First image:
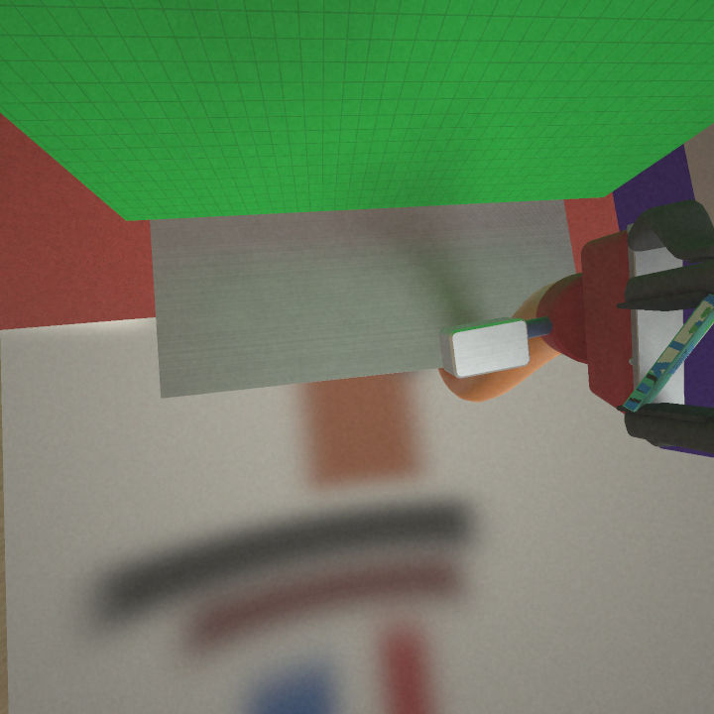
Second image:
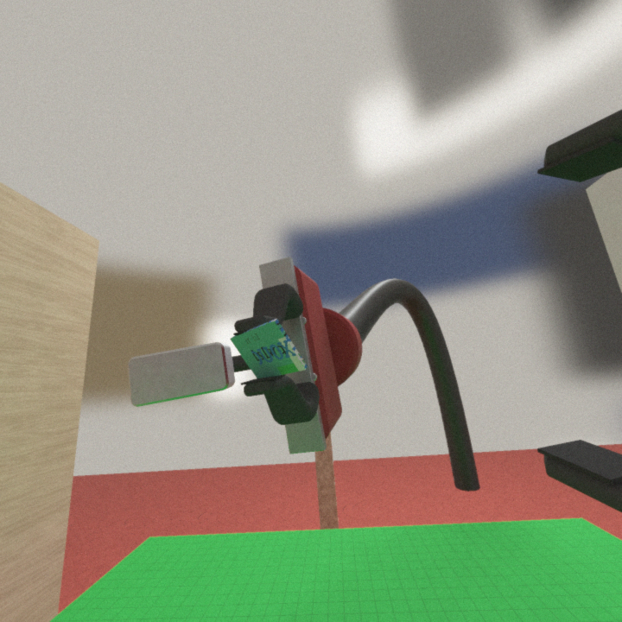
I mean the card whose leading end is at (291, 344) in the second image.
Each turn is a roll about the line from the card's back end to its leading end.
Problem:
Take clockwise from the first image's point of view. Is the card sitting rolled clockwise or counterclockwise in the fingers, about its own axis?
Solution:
Clockwise
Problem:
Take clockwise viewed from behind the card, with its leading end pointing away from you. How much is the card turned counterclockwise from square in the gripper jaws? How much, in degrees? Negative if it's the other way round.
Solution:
-29.1
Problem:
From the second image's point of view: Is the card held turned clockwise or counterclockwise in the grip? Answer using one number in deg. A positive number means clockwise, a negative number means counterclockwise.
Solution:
-29.1
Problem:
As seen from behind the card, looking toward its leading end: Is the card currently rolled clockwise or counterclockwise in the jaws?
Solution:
Clockwise
